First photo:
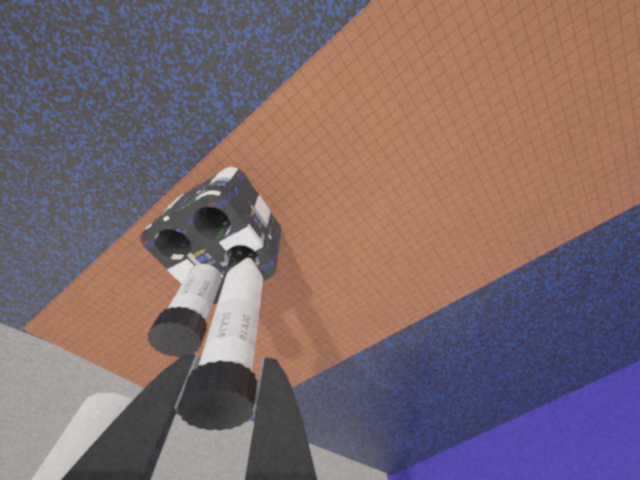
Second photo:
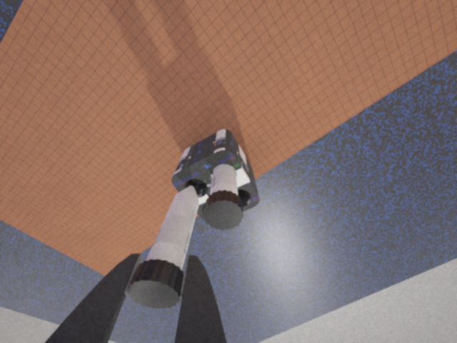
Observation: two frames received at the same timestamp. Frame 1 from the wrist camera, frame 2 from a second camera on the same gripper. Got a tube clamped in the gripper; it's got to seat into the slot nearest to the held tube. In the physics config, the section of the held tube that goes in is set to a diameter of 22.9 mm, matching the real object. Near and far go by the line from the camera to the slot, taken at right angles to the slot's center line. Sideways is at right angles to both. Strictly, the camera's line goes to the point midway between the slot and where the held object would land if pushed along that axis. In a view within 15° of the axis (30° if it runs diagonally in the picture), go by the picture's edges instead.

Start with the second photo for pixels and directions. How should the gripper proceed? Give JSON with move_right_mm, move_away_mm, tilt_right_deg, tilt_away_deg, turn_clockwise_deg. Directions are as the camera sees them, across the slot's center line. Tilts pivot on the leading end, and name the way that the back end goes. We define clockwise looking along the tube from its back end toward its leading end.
{"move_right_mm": 4.9, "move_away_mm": 0.2, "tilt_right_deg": 2, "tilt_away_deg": -1, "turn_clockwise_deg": 0}
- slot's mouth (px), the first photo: (241, 258)
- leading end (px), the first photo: (248, 261)
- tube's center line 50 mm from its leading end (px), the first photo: (237, 313)
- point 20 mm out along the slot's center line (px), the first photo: (236, 276)
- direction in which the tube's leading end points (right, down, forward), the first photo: [-0.10, -0.50, 0.86]
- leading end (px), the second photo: (191, 188)
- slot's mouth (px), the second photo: (196, 188)
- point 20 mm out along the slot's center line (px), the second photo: (193, 201)
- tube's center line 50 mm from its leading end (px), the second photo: (178, 225)
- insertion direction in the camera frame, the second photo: [0.00, -0.50, 0.87]
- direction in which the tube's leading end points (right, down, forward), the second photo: [0.05, -0.50, 0.87]
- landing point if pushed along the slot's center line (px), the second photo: (191, 187)
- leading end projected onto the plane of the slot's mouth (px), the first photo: (248, 260)
